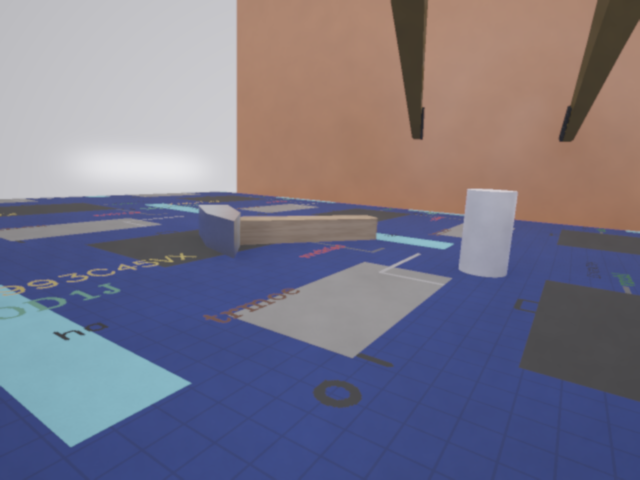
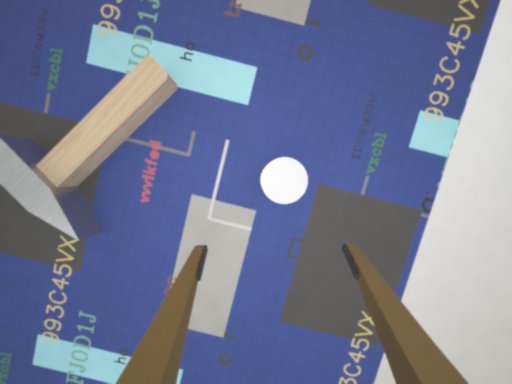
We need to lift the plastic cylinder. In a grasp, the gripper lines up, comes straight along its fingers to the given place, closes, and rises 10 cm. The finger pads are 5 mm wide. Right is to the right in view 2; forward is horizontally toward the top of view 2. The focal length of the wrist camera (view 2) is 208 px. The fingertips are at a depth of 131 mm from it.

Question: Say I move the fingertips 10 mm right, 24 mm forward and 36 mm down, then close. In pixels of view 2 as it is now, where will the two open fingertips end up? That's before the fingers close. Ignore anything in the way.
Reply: [230, 201] and [337, 200]

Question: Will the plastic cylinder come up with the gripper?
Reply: No
